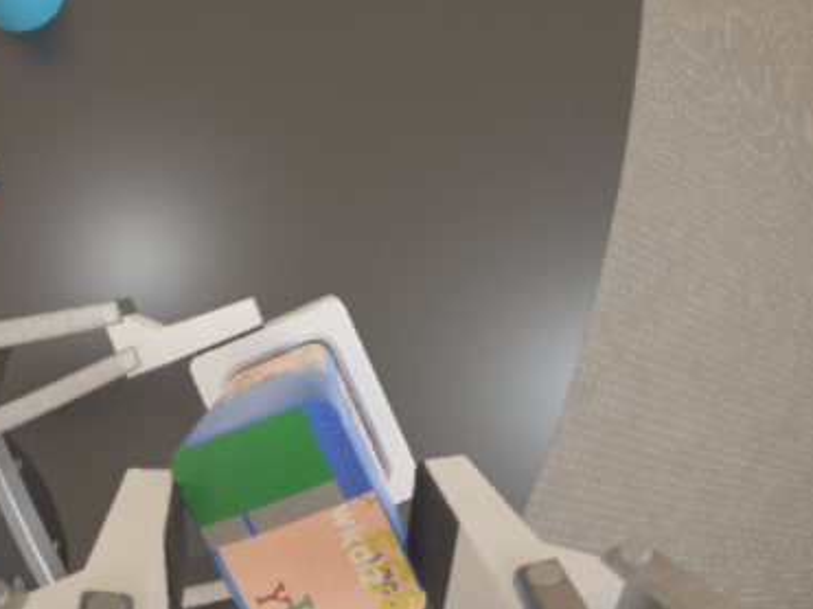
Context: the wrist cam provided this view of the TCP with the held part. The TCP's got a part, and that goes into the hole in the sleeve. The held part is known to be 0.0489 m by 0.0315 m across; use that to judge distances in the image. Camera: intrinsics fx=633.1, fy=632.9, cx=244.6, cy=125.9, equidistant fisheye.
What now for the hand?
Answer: It's lined up and straight, so push it straight in.
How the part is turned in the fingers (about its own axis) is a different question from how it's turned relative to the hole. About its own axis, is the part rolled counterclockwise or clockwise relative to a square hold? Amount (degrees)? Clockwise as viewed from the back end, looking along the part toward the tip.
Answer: Counterclockwise, 23°
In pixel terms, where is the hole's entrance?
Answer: (307, 430)
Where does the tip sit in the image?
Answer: (306, 432)
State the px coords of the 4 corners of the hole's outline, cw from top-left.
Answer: (221, 376), (324, 333), (391, 479), (289, 520)
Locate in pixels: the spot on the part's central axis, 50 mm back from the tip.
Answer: (303, 488)
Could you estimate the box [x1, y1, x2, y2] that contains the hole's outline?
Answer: [221, 333, 391, 520]
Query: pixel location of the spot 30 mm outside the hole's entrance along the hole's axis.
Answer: (305, 460)
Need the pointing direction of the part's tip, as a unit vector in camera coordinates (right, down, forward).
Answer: [0.11, 0.22, 0.97]
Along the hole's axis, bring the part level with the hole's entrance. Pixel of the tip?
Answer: (306, 431)
